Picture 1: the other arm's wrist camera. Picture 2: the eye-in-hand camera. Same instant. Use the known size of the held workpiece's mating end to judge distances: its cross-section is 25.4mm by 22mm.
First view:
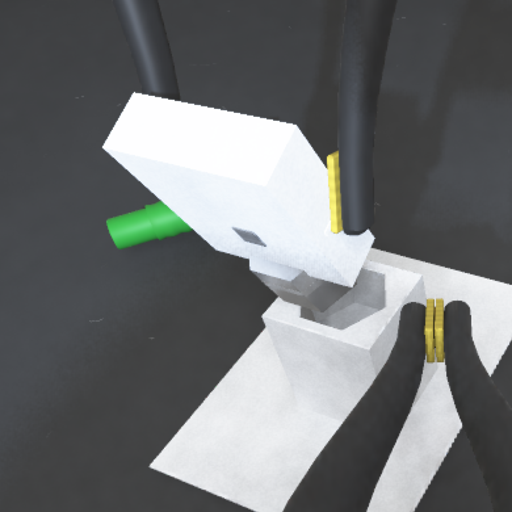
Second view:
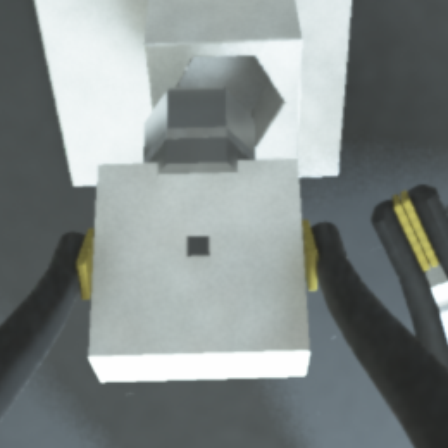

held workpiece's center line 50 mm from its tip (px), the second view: (200, 316)
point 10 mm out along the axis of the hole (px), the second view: (226, 127)
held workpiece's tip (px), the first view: (320, 274)
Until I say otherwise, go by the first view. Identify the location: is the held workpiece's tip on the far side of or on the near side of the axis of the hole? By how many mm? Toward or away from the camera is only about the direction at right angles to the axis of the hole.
far side, 4 mm
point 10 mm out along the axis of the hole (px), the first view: (335, 267)
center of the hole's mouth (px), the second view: (225, 104)
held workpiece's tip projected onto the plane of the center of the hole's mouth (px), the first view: (324, 288)
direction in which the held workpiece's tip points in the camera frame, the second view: [-0.03, -0.93, 0.38]
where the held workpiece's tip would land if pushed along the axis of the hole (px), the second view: (199, 104)
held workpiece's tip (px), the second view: (199, 116)
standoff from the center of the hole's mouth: 5 mm
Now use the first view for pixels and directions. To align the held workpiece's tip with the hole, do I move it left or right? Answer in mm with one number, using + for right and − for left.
+4
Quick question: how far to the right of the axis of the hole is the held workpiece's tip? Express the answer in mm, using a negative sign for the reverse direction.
-4
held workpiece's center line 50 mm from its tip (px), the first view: (225, 169)
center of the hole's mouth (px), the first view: (342, 294)
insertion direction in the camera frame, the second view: [-0.04, -0.72, 0.69]
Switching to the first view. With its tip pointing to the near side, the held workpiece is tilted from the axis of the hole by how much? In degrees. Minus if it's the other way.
-15
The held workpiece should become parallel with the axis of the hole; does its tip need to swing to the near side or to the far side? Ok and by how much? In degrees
near side, 15 degrees
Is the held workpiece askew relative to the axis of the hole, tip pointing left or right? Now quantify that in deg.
right, 15 degrees
